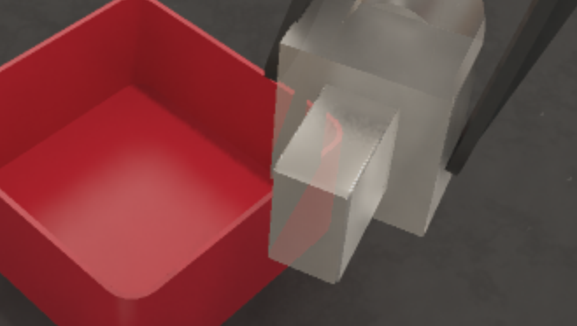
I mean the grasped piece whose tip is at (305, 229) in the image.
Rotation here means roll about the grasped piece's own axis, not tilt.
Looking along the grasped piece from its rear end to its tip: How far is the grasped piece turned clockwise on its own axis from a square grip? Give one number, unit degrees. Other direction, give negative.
11.1
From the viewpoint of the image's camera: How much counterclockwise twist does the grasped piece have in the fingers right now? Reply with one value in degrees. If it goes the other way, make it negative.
11.1
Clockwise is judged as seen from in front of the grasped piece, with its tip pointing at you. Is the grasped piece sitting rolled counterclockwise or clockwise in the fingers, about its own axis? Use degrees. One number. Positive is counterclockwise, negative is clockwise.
11.1
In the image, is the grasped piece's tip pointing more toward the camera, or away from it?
Toward
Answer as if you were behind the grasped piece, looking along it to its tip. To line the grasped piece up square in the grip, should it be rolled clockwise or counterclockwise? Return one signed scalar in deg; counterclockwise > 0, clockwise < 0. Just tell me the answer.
11.1
